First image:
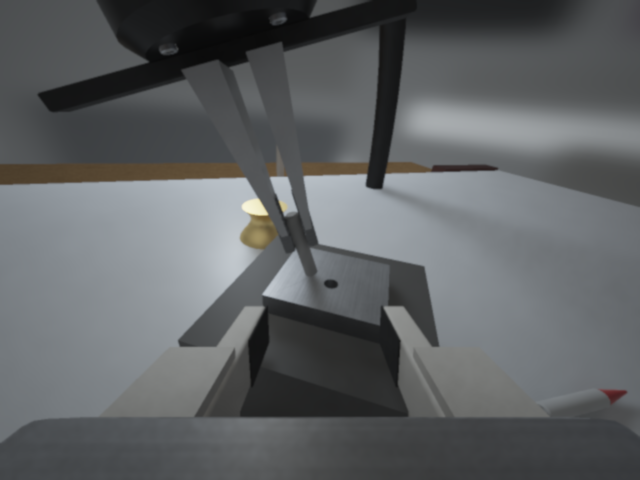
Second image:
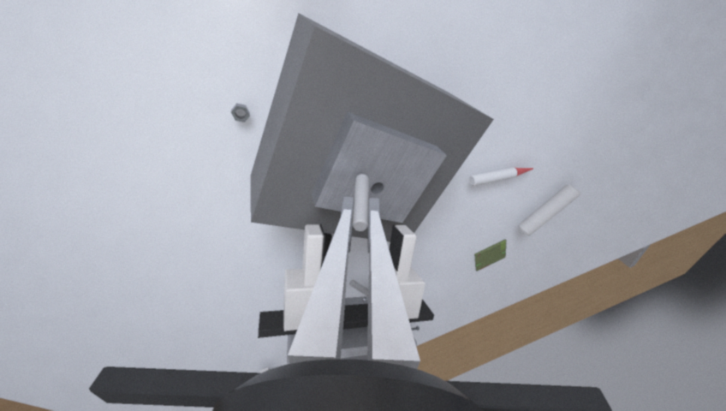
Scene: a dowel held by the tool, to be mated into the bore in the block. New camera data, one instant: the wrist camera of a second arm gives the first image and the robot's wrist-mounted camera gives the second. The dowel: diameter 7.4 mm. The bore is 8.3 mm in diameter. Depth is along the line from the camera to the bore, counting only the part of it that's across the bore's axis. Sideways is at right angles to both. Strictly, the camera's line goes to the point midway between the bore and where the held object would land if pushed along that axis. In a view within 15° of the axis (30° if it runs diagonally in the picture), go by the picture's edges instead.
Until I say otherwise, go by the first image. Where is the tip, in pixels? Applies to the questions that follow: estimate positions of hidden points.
(311, 273)

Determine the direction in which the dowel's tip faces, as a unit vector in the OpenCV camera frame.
[0.23, 0.83, 0.51]

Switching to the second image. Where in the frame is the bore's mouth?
(377, 188)

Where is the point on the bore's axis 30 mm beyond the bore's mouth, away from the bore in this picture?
(397, 220)

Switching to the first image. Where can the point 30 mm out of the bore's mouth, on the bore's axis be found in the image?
(337, 238)

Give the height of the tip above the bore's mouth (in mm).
1 mm

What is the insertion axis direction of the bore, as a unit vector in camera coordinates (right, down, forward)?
[-0.09, 0.87, 0.49]

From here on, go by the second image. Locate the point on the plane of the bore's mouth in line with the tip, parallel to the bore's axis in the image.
(361, 177)

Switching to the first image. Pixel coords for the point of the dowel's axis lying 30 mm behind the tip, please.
(296, 230)

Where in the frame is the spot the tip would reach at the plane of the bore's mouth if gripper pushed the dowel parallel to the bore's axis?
(311, 274)

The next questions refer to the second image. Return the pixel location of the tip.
(362, 179)

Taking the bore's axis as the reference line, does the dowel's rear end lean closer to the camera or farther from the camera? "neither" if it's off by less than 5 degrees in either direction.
closer

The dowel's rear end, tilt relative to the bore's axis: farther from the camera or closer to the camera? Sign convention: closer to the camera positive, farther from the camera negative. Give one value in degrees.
10

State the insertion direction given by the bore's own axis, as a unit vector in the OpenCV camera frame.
[-0.30, -0.61, 0.74]

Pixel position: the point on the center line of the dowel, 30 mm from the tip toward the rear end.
(360, 212)

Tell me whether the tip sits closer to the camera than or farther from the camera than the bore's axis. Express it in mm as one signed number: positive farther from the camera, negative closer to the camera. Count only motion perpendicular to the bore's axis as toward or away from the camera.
-13

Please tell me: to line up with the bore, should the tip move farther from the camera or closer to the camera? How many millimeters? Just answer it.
farther, 13 mm

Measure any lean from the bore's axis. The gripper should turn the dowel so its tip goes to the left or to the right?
So the tip goes to the left.

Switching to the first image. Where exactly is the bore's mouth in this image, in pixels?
(331, 283)

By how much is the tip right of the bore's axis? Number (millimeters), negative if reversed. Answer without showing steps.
-12

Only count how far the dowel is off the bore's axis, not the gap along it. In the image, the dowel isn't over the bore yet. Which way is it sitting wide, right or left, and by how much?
Left, 12 mm
